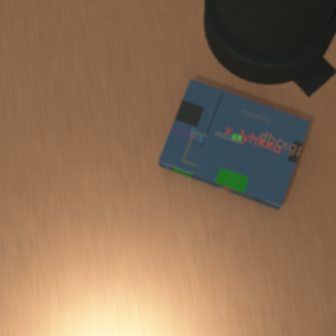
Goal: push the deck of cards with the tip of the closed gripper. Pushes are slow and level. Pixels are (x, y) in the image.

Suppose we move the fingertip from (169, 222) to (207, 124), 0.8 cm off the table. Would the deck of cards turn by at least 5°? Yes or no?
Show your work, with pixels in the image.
In the image, it goes mostly up.
The center of mass is at (234, 144).
The push's line passes left of the center of mass.
Pushing up, left of the center of mass, turns it clockwise.
Answer: Yes
